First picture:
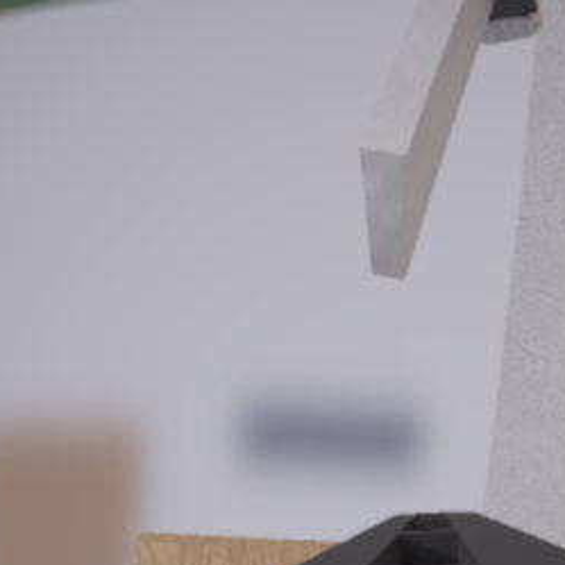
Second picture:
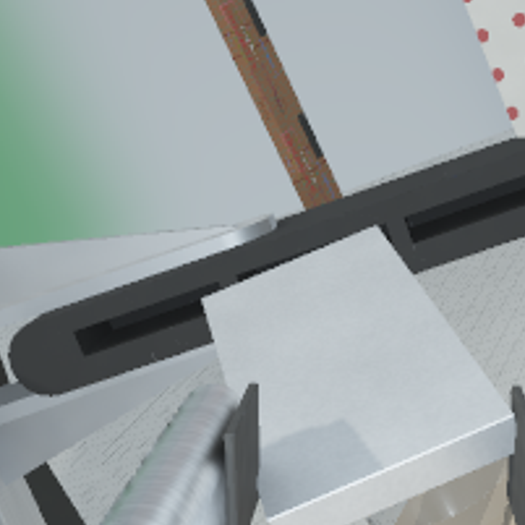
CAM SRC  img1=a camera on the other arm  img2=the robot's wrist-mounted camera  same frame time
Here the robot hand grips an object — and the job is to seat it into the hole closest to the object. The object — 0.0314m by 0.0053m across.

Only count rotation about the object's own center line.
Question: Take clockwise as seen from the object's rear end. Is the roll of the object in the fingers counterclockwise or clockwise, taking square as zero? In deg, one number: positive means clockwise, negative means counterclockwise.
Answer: -19

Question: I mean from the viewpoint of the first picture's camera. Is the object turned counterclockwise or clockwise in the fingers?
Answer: clockwise
